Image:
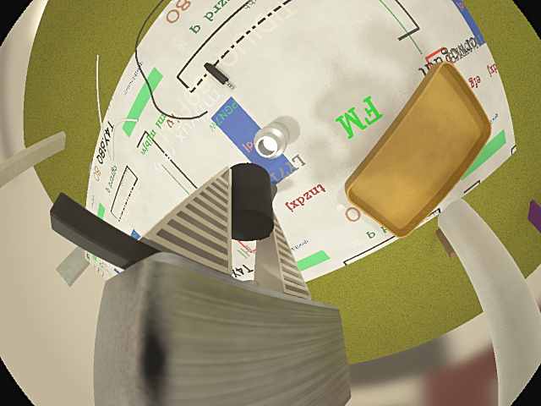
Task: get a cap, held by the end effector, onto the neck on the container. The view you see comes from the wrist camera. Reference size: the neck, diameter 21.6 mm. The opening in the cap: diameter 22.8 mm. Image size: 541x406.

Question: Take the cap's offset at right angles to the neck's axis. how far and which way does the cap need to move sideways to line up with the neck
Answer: 7 mm left
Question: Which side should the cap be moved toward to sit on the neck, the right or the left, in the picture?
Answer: left
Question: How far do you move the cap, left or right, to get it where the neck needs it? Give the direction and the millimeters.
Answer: 7 mm left
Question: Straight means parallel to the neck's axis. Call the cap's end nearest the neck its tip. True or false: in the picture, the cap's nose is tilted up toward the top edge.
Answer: True
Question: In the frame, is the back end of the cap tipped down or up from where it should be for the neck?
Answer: down
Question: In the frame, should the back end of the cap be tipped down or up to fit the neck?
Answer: up
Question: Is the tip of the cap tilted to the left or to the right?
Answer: The tip is tilted to the left.
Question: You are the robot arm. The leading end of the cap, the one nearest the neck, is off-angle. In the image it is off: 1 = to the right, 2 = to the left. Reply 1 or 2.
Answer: 2
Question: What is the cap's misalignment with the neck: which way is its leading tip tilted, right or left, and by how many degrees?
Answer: Left, 13 degrees
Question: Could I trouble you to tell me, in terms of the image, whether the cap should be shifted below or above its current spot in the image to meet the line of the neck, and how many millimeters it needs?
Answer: Below, 4 mm
